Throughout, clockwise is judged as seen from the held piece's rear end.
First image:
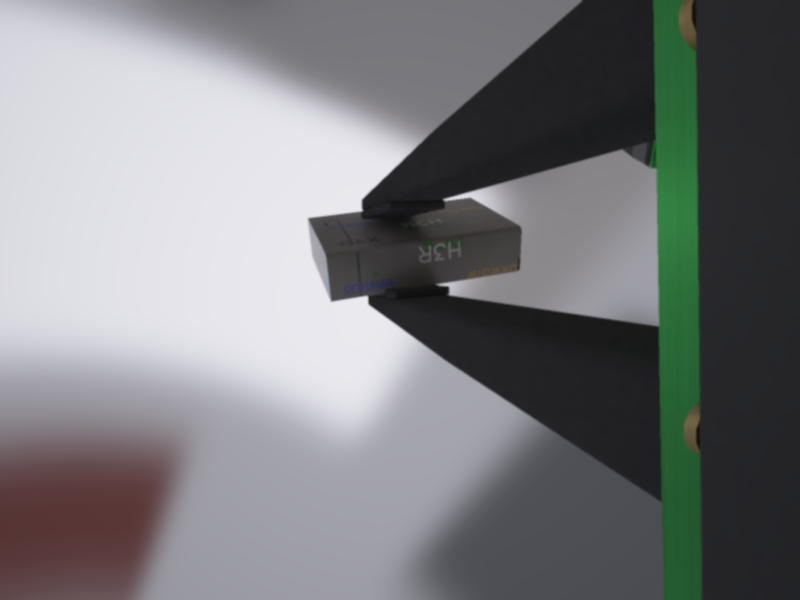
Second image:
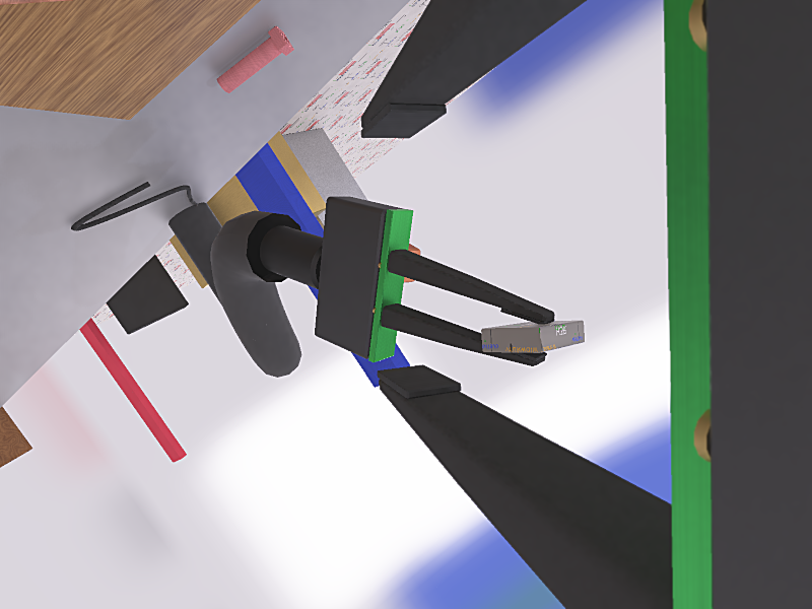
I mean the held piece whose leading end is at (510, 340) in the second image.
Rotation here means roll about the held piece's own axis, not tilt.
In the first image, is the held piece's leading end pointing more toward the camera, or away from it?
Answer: Away

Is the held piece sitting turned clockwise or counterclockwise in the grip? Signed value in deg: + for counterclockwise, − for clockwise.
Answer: -19

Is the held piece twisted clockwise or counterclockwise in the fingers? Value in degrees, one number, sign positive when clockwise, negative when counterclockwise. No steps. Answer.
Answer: 19
